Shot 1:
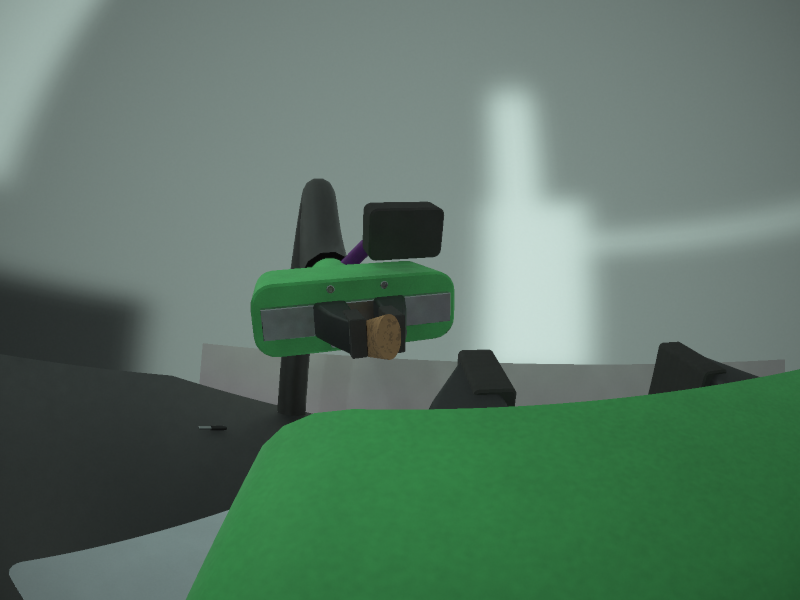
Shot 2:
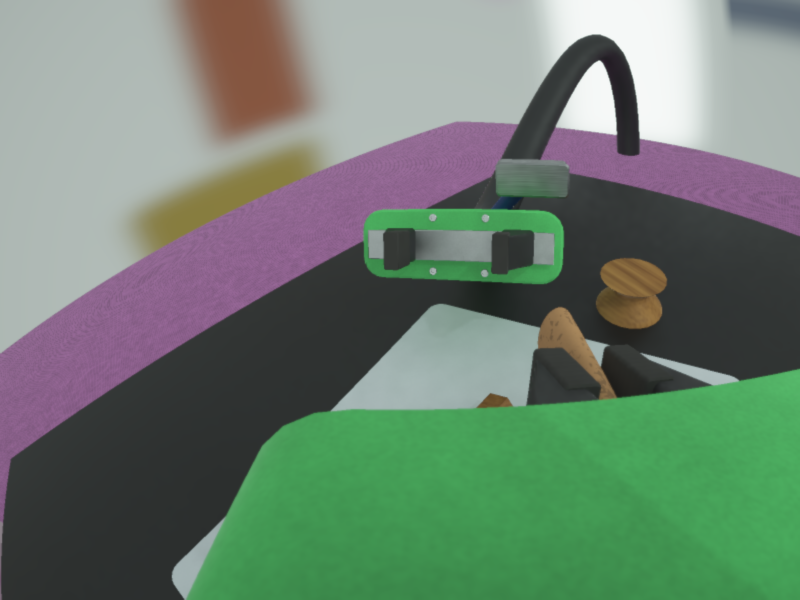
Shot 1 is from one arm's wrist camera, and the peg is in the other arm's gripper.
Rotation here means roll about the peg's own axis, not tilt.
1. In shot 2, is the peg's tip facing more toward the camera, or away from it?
Away
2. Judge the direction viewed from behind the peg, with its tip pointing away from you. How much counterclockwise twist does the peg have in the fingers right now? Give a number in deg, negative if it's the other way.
+7
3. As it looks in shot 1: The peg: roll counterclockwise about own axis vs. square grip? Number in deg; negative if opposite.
-7
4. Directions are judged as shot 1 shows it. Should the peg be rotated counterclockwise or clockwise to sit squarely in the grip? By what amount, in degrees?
7° counterclockwise
